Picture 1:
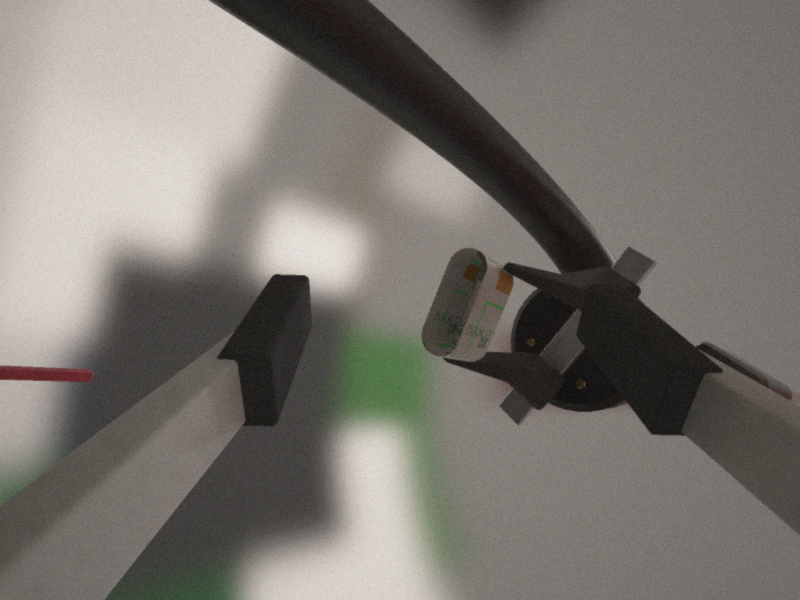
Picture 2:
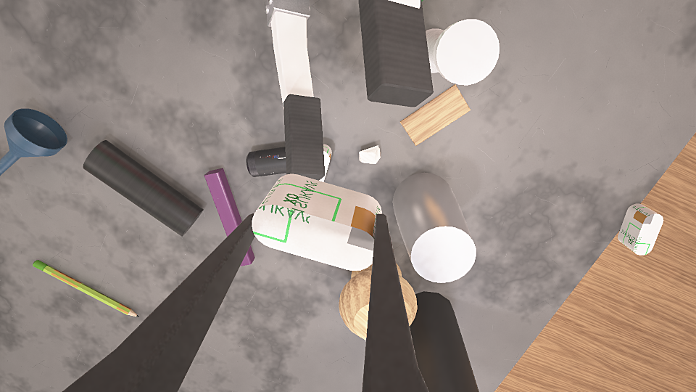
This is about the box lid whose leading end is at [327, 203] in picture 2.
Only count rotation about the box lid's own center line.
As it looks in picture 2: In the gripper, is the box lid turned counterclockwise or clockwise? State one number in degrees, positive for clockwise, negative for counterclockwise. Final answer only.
17

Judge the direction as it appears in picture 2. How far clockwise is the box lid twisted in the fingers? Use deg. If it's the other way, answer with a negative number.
17

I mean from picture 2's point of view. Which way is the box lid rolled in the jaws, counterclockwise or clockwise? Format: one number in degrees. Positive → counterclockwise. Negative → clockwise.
-17

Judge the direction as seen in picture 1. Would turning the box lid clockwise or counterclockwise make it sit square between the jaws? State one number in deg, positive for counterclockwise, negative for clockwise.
-17
